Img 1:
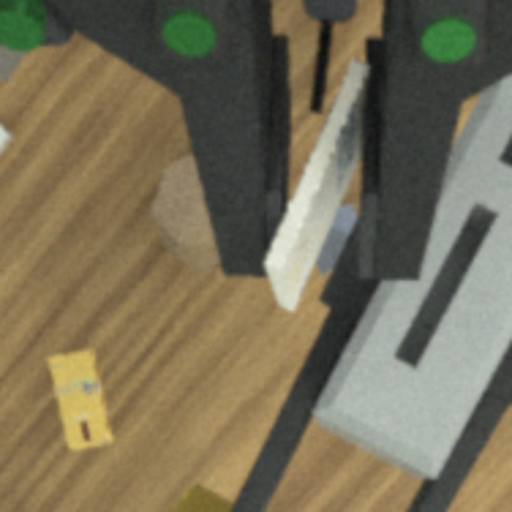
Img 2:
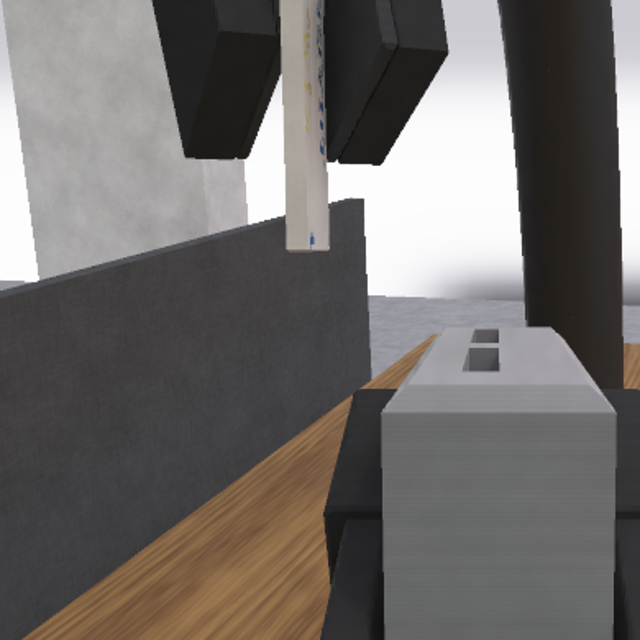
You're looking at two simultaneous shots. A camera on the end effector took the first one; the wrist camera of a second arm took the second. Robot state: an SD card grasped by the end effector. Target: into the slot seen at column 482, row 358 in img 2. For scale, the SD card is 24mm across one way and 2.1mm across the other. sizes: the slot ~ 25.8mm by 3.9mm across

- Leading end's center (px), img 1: (321,228)
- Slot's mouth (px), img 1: (445,285)
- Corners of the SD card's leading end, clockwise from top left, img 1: (350,143), (364,149), (293,311), (279,305)
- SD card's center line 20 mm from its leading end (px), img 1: (318,191)
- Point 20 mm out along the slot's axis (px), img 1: (460,260)
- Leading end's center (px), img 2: (310,251)
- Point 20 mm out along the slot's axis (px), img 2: (482,181)
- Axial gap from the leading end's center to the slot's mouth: 12.2 mm
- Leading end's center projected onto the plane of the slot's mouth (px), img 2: (313,361)
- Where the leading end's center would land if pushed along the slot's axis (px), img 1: (322,245)
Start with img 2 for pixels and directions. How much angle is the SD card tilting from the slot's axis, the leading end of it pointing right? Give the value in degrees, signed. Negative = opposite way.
0
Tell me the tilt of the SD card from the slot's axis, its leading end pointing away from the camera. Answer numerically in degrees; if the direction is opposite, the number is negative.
0
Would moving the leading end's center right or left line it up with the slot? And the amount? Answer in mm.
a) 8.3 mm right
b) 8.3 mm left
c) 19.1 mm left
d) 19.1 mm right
d
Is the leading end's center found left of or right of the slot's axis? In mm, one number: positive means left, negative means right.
+19.1
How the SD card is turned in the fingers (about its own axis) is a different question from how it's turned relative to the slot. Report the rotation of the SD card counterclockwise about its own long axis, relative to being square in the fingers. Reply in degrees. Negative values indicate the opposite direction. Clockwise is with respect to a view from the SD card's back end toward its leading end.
-22
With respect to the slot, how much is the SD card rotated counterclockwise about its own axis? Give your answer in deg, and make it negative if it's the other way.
+4
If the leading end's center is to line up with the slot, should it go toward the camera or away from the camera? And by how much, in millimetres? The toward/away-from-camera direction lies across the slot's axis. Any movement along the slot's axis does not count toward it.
1.6 mm away
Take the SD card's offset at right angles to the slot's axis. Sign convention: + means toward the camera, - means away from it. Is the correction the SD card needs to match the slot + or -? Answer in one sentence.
The correction is -.
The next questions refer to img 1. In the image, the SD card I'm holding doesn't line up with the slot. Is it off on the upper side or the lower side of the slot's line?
upper
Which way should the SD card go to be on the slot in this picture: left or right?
right
